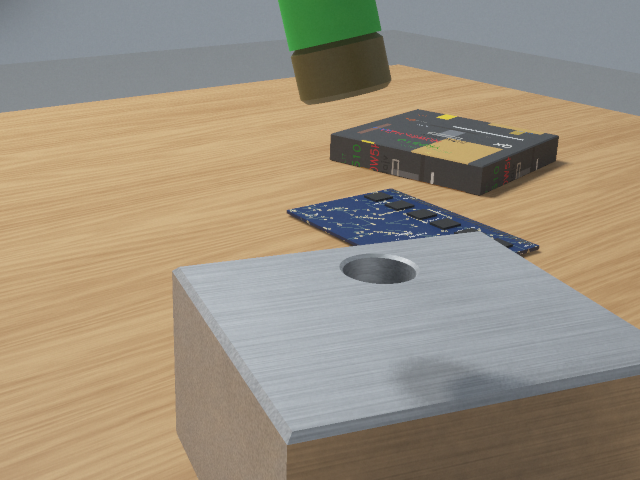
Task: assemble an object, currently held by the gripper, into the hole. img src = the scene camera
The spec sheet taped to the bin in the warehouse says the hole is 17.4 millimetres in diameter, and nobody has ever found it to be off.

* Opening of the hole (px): (379, 268)
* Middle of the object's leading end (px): (347, 95)
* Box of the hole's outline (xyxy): [342, 254, 416, 282]
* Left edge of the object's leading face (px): (307, 104)
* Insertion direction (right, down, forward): [-0.03, 0.94, 0.35]
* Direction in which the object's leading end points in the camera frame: [0.22, 0.95, 0.21]
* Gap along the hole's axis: 48 mm
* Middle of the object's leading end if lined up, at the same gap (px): (391, 63)
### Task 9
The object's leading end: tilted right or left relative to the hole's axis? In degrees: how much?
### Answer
15° right
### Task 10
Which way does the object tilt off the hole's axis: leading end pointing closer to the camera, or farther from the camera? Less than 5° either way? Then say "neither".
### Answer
Closer
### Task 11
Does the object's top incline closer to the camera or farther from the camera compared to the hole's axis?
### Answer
Farther
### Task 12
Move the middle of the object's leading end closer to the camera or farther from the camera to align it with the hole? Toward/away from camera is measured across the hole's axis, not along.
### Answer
Farther
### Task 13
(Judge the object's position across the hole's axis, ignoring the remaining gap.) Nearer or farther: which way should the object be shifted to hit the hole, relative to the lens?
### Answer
Farther
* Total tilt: 17°
